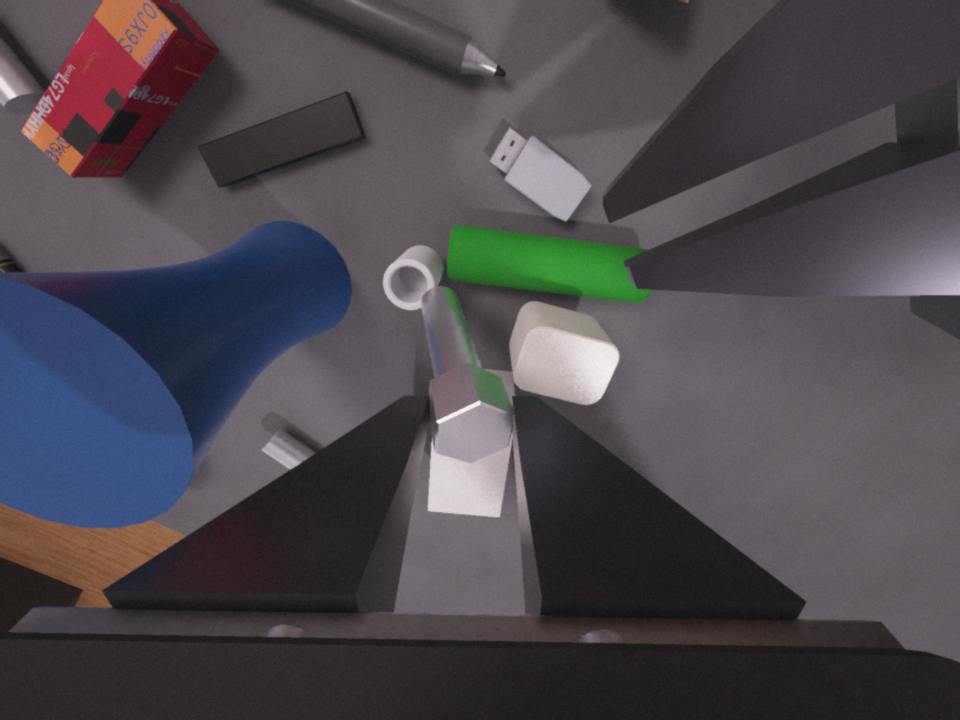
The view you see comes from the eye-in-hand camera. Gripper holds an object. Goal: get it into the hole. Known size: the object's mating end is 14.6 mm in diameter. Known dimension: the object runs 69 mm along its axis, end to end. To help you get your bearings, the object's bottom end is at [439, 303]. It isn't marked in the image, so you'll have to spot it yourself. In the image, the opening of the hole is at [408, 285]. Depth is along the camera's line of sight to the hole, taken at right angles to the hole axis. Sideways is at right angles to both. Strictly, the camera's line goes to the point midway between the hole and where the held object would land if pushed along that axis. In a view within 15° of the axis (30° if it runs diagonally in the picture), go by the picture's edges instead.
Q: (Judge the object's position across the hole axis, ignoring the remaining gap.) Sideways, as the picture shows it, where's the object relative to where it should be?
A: Too far right
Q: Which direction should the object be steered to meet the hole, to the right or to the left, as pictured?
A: It should be steered to the left.
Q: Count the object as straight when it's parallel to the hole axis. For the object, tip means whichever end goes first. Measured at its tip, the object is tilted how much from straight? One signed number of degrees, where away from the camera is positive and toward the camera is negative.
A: -4°
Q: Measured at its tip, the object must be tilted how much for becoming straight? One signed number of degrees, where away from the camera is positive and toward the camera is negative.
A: +4°
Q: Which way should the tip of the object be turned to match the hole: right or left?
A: Right
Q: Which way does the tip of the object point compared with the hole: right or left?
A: Left
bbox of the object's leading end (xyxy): [421, 286, 458, 319]
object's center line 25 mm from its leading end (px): [449, 339]
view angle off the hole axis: 18°
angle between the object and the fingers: 18°
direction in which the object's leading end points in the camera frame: [-0.21, -0.60, 0.77]
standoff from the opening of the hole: 4 mm
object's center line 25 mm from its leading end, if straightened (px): [431, 325]
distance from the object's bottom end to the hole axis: 14 mm
